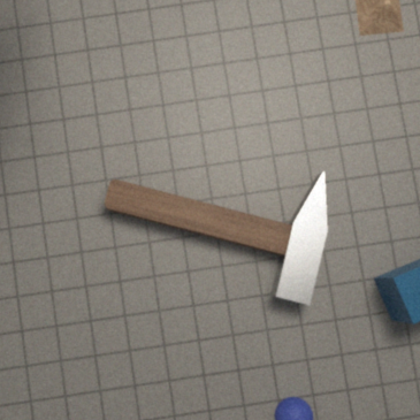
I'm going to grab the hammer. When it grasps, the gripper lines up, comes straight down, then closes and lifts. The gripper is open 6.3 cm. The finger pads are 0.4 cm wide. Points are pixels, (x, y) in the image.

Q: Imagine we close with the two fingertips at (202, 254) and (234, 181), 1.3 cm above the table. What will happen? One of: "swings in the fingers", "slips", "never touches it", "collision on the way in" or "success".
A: swings in the fingers
